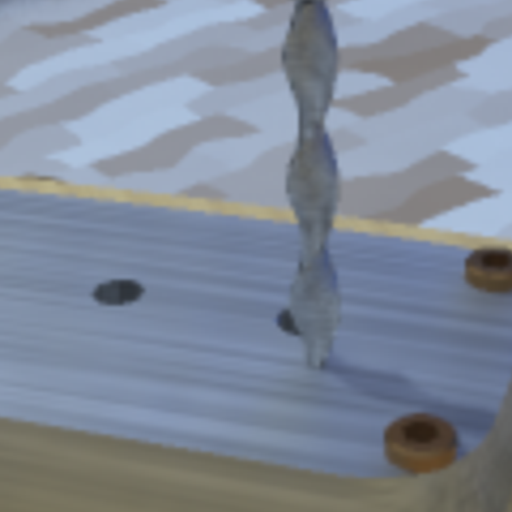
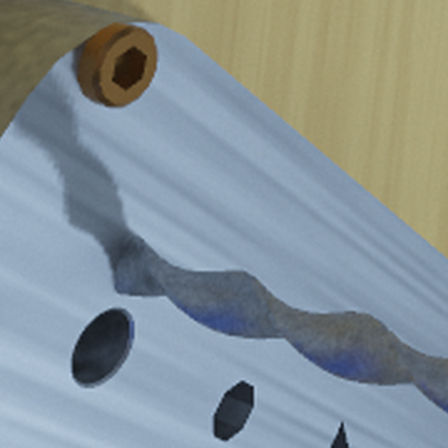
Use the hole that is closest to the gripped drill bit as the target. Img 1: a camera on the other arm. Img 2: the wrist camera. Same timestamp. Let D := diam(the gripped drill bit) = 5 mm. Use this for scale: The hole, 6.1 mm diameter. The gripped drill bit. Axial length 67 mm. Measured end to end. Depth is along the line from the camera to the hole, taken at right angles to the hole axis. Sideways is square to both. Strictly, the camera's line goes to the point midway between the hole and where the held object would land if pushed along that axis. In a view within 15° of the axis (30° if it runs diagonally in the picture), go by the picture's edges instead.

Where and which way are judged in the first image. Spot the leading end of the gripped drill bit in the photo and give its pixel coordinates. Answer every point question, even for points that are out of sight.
(315, 355)

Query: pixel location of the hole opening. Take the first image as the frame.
(308, 319)

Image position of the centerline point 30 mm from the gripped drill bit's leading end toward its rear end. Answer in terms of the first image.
(310, 69)

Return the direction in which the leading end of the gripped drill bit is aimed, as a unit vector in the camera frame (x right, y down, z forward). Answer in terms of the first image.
[0.01, 0.78, 0.63]

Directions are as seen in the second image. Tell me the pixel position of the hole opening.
(103, 347)

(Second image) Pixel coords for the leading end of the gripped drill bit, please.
(127, 264)

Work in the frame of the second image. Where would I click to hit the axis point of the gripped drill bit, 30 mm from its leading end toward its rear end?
(416, 367)

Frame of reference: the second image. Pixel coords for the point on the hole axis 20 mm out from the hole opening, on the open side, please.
(288, 421)

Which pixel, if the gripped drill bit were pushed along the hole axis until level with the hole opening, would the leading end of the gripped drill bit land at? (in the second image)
(126, 263)

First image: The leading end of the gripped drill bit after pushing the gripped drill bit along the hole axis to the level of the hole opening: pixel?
(315, 356)

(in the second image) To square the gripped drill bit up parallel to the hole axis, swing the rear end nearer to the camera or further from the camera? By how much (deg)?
0 degrees
